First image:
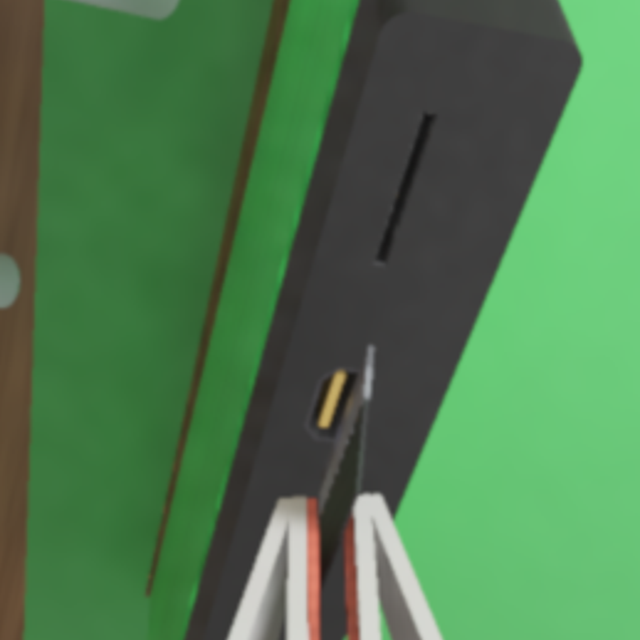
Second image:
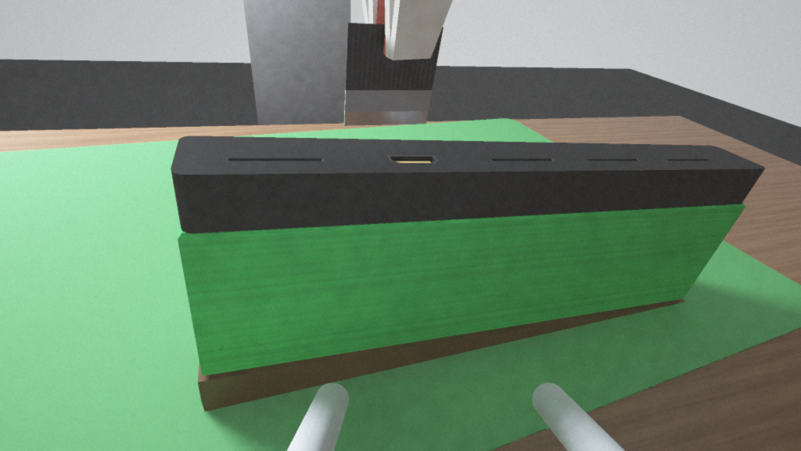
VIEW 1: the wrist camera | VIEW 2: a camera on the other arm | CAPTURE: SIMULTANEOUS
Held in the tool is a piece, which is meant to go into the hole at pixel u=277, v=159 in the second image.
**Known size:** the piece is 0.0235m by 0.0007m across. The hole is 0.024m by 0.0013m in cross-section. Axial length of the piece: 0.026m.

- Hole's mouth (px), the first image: (403, 192)
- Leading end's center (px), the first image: (347, 411)
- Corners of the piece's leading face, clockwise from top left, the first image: (368, 347), (373, 348), (328, 471), (323, 469)
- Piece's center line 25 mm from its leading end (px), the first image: (332, 555)
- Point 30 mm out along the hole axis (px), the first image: (432, 362)
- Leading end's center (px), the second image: (386, 124)
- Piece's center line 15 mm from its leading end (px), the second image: (392, 70)
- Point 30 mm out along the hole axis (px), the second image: (275, 39)
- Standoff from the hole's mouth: 11 mm
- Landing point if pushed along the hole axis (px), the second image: (381, 161)
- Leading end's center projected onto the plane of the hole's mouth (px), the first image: (342, 353)
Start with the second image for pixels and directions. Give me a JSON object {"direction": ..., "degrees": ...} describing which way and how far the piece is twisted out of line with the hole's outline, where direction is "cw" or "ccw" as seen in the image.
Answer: {"direction": "cw", "degrees": 2}
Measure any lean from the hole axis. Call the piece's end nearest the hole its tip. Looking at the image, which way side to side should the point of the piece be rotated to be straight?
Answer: Left
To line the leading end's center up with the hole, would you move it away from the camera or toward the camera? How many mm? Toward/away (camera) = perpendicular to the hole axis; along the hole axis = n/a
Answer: Toward, 5 mm
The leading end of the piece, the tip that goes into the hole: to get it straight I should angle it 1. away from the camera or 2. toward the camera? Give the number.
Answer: 2
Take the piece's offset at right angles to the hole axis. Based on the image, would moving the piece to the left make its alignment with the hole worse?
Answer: No
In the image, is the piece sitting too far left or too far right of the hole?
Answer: Right
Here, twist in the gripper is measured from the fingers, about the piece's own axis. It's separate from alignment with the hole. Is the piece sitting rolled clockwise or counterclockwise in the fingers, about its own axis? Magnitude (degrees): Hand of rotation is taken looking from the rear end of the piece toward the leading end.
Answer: Clockwise, 16°
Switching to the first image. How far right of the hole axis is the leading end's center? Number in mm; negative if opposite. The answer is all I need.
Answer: -11
